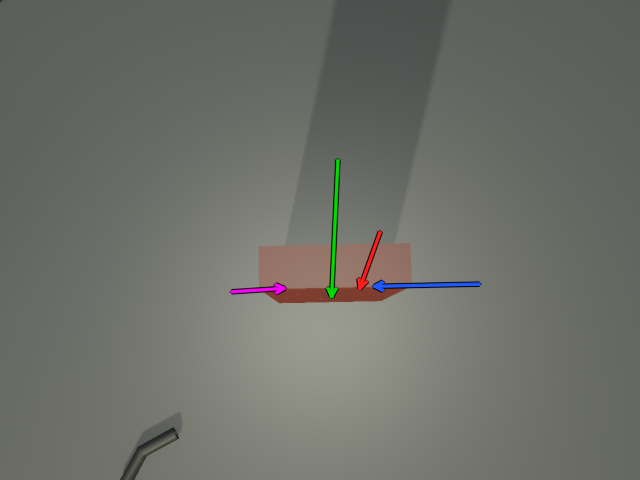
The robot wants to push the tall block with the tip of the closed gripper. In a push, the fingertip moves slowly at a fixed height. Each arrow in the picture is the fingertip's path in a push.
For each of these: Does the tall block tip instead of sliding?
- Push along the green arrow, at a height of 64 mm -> Yes.
